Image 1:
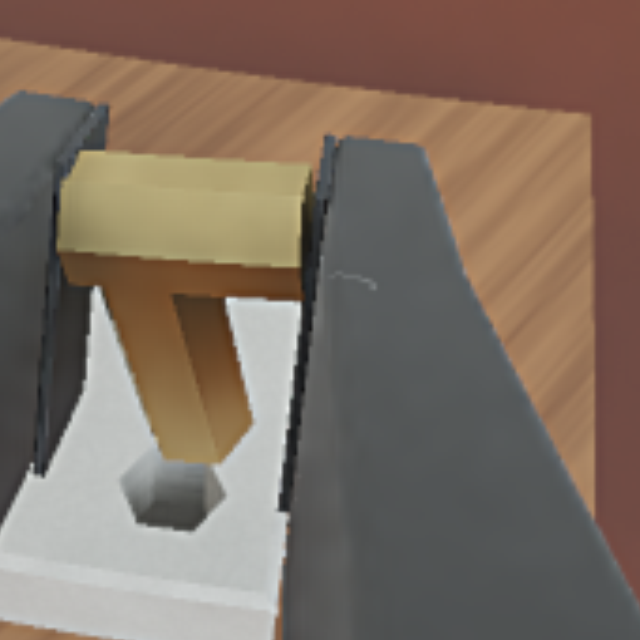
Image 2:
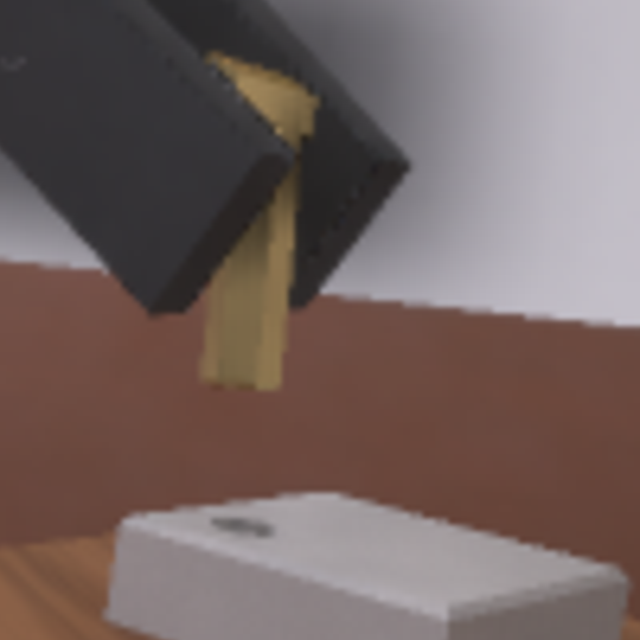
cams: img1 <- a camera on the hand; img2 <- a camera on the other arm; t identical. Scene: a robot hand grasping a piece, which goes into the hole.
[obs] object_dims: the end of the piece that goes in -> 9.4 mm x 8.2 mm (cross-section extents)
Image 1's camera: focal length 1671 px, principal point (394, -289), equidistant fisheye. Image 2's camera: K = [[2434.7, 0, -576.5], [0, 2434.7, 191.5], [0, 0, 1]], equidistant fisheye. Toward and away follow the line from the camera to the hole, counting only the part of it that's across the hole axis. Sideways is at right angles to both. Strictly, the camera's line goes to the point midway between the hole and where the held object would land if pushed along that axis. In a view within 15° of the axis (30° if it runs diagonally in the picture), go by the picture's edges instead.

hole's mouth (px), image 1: (172, 488)
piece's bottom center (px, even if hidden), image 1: (199, 422)
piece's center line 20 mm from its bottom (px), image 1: (166, 310)
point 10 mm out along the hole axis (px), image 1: (172, 434)
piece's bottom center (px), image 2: (239, 388)
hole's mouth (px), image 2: (247, 527)
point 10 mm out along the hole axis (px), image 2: (259, 444)
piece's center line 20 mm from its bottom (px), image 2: (255, 217)
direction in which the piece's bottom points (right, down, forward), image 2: [-0.12, 0.99, -0.08]
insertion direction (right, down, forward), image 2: [-0.09, 0.99, 0.10]
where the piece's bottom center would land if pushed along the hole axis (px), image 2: (219, 524)
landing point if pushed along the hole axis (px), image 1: (197, 512)

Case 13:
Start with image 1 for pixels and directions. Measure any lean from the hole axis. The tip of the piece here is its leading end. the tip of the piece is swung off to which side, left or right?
right

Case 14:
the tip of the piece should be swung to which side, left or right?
left

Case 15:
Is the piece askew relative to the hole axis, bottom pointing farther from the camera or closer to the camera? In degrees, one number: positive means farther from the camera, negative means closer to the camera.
6

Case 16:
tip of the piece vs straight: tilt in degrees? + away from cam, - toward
+6°

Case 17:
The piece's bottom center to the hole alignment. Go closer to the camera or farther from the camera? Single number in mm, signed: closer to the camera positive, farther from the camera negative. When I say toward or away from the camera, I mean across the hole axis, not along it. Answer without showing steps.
-2.5

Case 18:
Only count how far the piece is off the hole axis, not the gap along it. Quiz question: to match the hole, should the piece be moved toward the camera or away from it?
Away from it
